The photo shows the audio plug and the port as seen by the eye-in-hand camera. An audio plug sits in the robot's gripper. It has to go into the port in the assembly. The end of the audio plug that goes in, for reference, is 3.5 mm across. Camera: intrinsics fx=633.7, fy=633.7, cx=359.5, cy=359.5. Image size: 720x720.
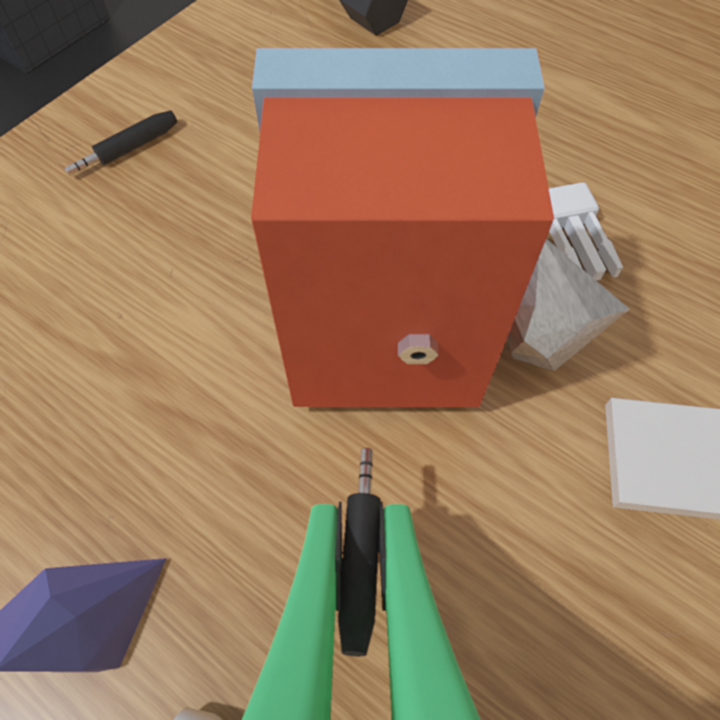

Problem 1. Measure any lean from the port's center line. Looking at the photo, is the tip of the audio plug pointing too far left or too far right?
It's pointing too far right.
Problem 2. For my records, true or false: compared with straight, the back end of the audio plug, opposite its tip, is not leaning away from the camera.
True
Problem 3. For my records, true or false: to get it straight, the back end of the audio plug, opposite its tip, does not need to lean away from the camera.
False
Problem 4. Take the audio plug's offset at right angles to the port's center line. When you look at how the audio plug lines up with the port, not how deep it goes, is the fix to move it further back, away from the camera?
No
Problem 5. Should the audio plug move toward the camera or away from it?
toward
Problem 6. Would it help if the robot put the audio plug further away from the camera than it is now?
No
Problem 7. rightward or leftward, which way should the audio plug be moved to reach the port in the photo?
rightward
